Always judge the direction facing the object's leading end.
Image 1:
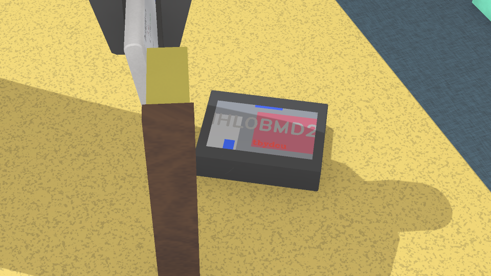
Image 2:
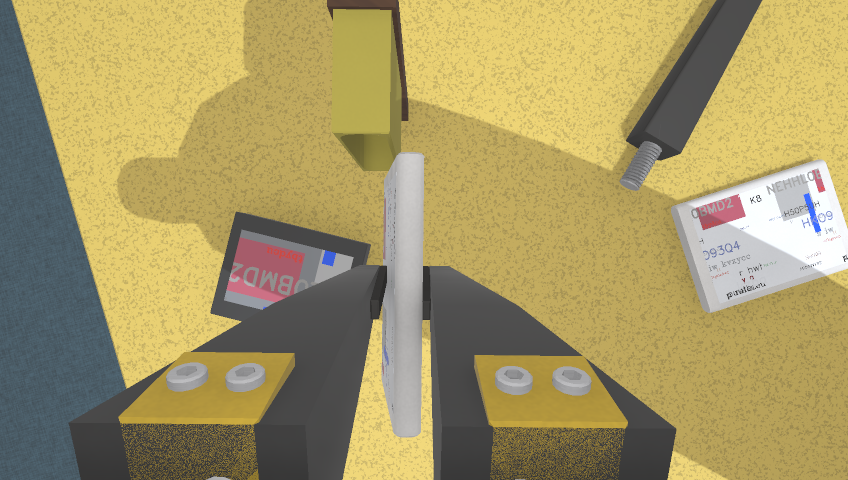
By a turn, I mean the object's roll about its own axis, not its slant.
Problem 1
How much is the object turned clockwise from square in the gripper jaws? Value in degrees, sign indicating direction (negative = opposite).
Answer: -9
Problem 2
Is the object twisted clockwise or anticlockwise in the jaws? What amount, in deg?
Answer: 9° anticlockwise
